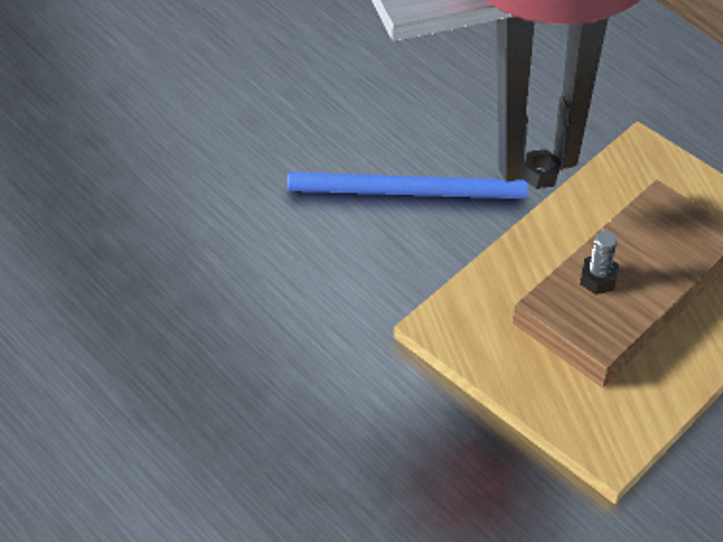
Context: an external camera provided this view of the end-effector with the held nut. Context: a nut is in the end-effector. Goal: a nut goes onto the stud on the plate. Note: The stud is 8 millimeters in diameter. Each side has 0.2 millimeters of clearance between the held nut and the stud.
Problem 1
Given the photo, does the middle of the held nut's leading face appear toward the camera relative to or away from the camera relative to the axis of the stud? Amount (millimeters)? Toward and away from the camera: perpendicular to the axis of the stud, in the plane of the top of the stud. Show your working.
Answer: Leading end at (539, 176), stud at (606, 238)
Gap along the axis ≈ 4.9 mm
Pushed straight on, it lands at (538, 185)
Its miss has a component of 42.0 px away from the camera
Scale that way ≈ 2.05 px/mm
Offset = 42.0 / 2.05 = 20.5 mm
=> away, 20.5 mm
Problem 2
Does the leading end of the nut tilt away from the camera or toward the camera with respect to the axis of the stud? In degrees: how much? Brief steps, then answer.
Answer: If it were straight, the nut would be seen about 44° from end-on
It's seen about 48° from end-on
Its top leans 48 - 44 = 4° away from the camera, so its leading end points toward the camera
=> toward, 4°
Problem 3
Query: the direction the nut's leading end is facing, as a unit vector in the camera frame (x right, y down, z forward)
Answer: [-0.13, 0.63, 0.77]
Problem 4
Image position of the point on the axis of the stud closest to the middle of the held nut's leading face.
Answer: (608, 229)
